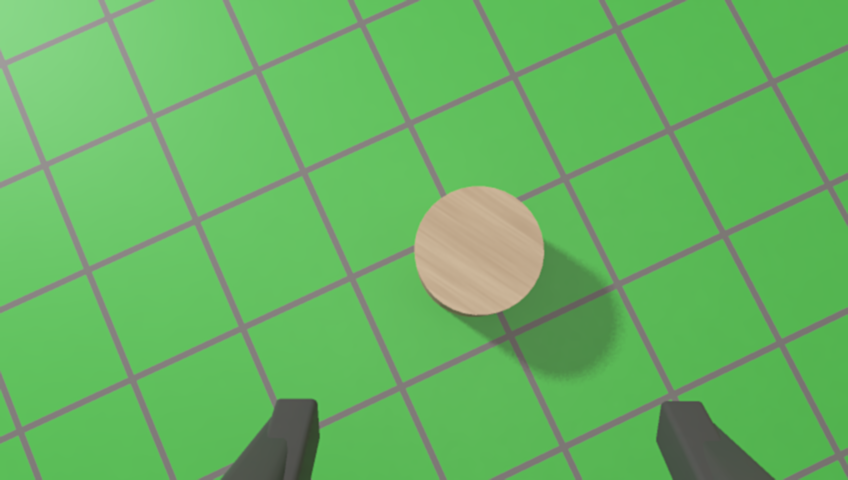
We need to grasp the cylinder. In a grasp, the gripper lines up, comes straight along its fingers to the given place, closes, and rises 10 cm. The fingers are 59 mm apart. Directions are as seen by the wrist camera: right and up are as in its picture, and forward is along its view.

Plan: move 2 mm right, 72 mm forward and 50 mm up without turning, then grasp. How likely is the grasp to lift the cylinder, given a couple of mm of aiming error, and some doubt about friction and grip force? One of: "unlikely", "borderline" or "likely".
unlikely

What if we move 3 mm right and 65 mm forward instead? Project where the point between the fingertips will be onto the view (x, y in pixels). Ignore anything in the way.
(477, 360)

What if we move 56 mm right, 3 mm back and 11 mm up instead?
(816, 358)
